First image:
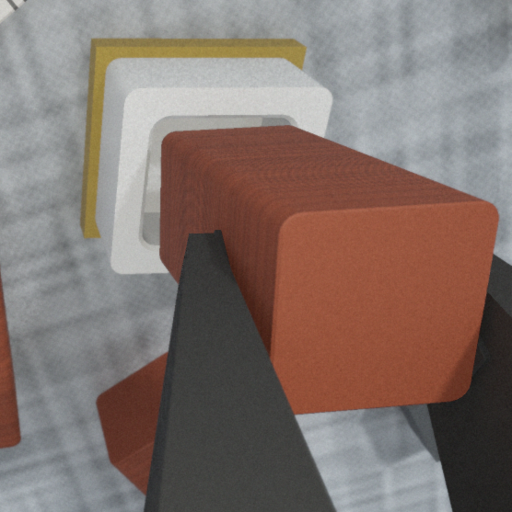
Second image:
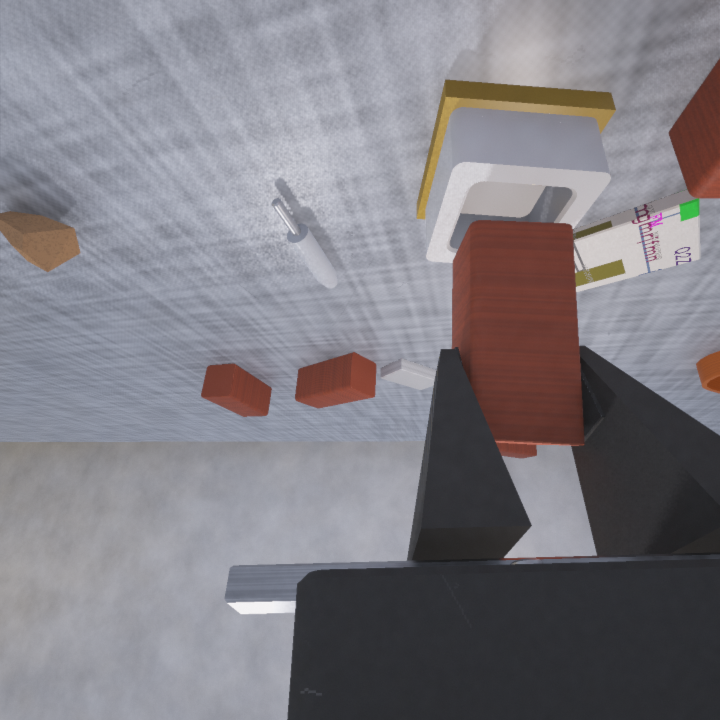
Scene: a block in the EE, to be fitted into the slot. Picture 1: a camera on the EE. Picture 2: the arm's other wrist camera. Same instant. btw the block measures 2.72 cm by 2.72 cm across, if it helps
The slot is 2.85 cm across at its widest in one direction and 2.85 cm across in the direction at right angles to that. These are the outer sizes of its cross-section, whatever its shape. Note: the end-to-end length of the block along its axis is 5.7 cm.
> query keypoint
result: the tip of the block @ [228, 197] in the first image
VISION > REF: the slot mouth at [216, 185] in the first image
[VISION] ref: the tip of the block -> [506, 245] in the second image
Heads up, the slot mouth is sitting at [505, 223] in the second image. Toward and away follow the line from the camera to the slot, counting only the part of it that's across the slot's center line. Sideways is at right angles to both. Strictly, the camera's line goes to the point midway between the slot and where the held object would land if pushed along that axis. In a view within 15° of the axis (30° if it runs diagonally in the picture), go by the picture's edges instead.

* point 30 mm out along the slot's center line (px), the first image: [269, 260]
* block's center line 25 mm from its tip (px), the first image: [278, 235]
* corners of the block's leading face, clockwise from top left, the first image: [160, 131], [301, 124], [290, 258], [158, 267]
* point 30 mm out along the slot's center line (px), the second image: [514, 311]
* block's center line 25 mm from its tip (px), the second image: [508, 326]
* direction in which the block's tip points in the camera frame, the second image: [0.05, -0.98, 0.20]
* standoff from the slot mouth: 7.3 mm
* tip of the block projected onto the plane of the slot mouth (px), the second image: [504, 226]
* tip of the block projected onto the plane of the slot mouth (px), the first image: [217, 181]
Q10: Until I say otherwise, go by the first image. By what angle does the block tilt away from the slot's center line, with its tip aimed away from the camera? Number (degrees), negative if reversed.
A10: 9
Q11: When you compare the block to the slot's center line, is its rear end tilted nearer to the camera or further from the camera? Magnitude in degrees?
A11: 9 degrees nearer
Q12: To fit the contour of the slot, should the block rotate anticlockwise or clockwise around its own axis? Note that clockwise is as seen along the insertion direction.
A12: clockwise
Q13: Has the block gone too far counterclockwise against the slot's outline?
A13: Yes
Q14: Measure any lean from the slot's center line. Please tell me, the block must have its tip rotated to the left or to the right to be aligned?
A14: To the right.
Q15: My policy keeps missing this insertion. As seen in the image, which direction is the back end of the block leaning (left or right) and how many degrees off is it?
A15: Right, 7 degrees
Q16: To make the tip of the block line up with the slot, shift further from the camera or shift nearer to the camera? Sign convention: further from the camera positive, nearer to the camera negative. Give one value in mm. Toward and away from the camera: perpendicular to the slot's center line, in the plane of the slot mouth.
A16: 0.8
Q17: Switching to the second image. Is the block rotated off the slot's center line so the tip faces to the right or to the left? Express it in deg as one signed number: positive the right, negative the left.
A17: 4
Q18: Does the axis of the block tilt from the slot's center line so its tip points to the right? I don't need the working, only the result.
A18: yes
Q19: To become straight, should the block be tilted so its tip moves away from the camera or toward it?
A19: It should be tilted so its tip moves away from the camera.
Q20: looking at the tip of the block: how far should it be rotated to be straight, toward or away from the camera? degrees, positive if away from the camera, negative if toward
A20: +11°
